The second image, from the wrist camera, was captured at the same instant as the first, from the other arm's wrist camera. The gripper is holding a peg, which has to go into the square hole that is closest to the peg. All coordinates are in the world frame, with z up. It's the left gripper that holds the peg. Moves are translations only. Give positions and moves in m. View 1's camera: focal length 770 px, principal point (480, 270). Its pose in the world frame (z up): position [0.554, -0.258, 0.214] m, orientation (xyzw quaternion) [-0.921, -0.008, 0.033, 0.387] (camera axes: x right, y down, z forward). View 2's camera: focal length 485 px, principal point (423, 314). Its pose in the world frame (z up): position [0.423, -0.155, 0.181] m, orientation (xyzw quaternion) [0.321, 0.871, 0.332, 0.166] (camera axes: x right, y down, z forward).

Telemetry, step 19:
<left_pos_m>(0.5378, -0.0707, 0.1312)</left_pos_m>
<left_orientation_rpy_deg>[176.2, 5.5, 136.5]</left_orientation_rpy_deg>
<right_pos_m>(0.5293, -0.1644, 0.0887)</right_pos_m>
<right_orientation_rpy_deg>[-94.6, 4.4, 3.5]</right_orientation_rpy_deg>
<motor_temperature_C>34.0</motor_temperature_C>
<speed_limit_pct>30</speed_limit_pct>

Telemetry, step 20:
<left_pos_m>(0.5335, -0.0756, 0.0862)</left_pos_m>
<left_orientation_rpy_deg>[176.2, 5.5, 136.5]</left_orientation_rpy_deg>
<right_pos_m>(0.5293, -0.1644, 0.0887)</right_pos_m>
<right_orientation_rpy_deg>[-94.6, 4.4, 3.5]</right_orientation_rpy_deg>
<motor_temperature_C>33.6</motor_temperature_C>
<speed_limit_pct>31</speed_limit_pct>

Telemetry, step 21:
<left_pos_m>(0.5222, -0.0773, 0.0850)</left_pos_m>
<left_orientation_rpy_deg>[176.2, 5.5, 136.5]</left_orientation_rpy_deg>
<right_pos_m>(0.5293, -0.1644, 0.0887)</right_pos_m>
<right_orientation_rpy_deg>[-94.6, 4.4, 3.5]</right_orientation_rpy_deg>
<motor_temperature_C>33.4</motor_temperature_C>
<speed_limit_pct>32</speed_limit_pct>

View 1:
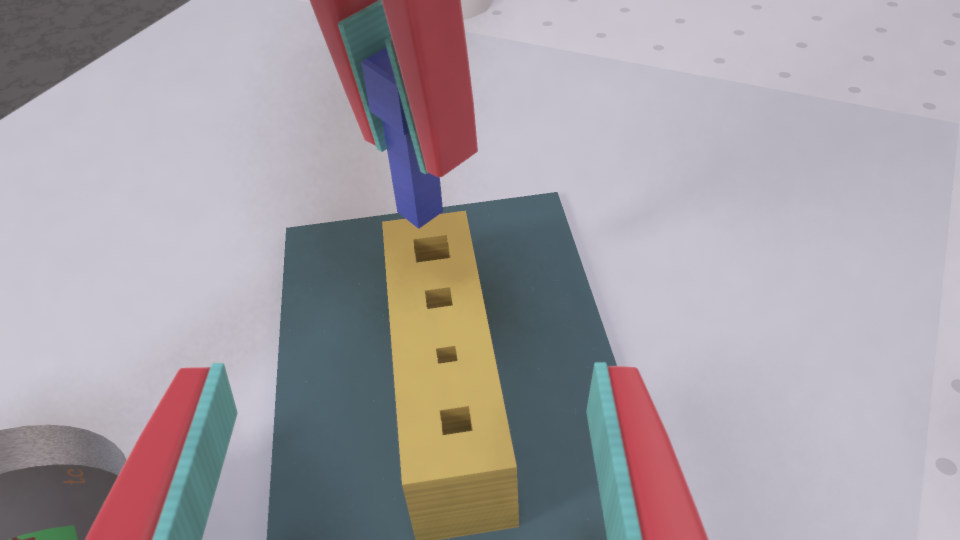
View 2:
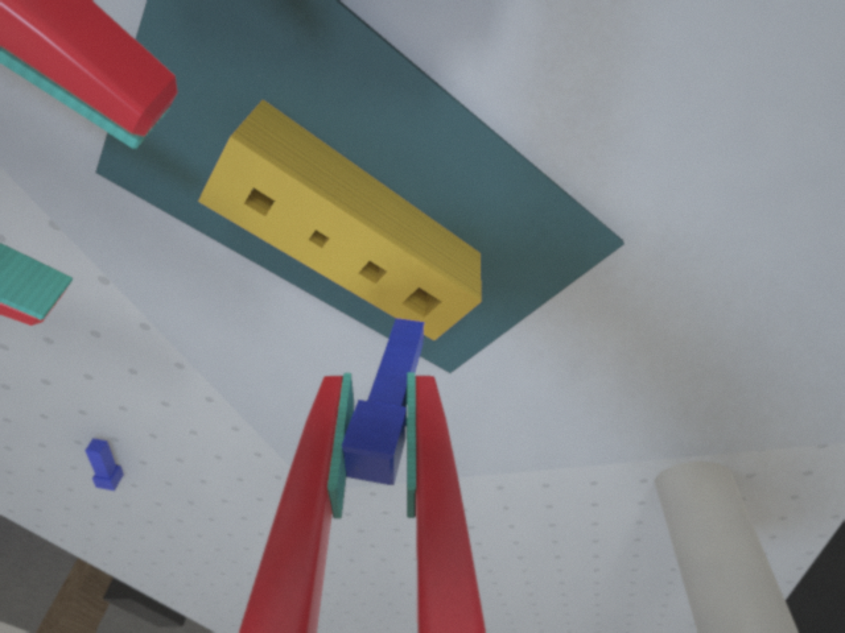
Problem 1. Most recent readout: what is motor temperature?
33.4 C
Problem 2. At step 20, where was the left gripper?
(0.5335, -0.0756, 0.0862)
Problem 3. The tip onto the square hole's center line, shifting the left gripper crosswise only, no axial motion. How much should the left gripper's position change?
(0.0012, 0.0052, 0.0000)
